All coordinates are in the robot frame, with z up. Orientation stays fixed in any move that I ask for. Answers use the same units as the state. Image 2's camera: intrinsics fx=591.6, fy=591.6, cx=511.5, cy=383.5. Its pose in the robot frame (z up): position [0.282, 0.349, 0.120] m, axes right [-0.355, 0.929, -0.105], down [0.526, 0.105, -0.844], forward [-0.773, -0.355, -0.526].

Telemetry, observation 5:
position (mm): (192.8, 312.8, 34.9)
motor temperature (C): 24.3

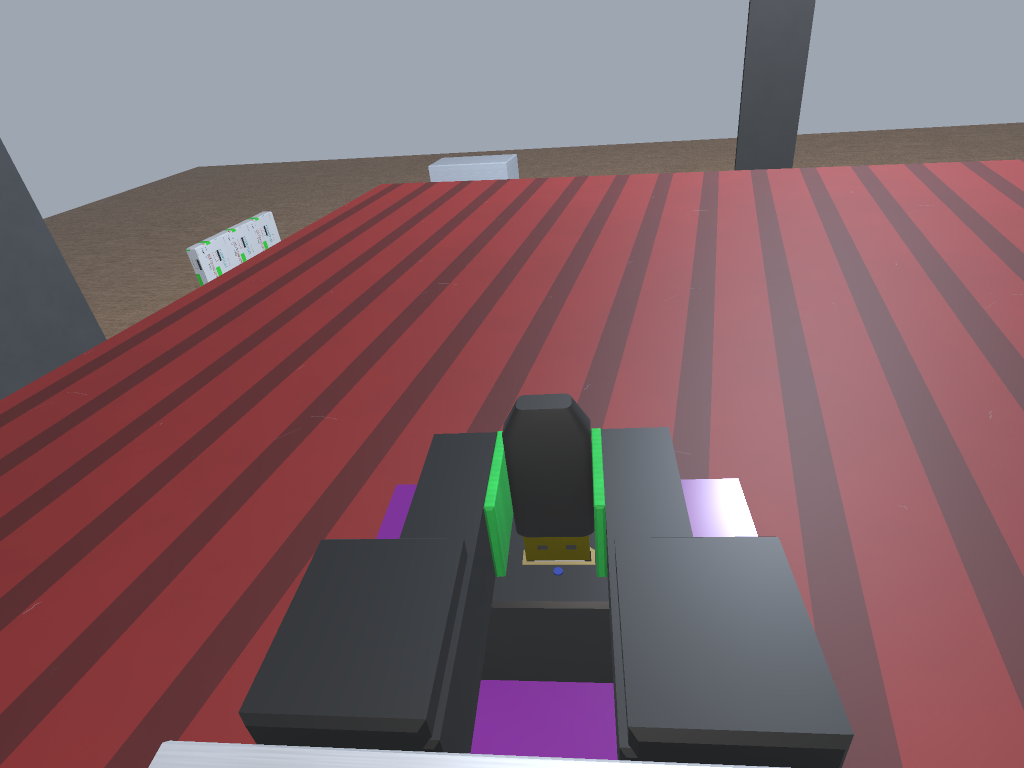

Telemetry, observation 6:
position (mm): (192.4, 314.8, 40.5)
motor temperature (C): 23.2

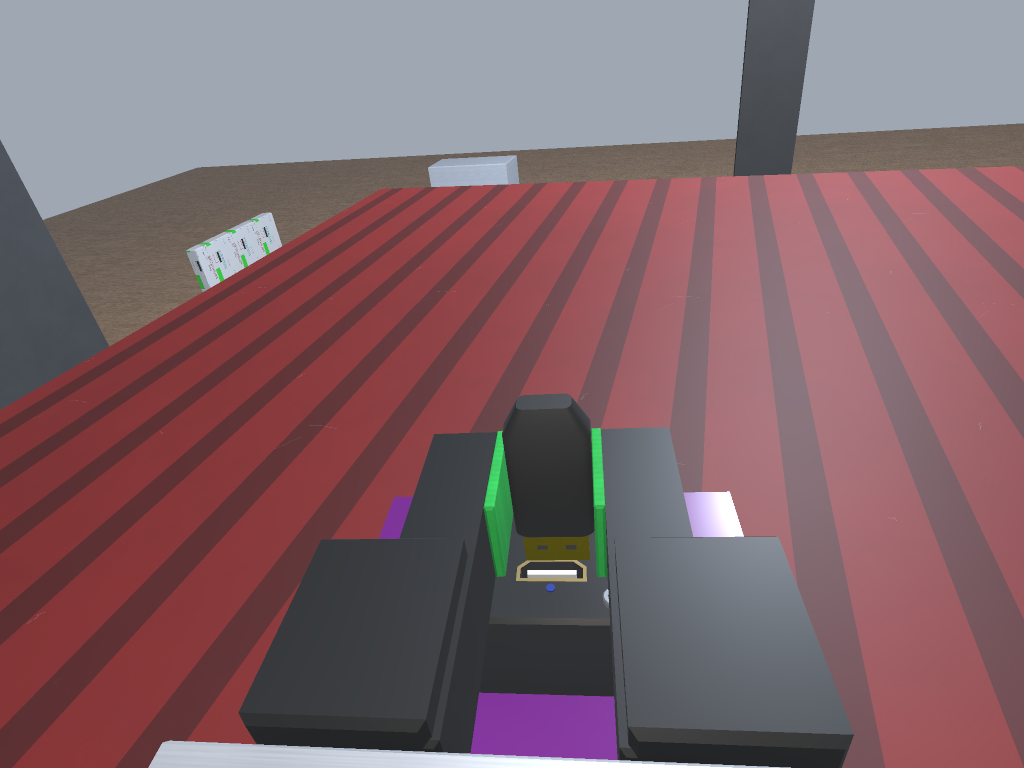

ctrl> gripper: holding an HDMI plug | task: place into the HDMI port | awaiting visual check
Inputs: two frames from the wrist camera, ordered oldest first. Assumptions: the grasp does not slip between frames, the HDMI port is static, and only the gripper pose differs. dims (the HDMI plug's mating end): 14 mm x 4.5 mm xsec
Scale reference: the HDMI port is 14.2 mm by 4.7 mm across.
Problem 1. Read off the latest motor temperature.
23.2 C

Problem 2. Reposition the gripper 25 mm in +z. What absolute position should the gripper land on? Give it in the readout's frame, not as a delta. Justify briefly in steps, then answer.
Now at (192.4, 314.8, 40.5)
Move by (0.0, 0.0, 25.0)
x: 192.4 + 0.0 = 192.4
y: 314.8 + 0.0 = 314.8
z: 40.5 + 25.0 = 65.5
Final answer: (192.4, 314.8, 65.5)

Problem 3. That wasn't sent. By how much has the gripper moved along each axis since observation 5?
(-0.4, 2.0, 5.6)

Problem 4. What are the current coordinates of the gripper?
(192.4, 314.8, 40.5)
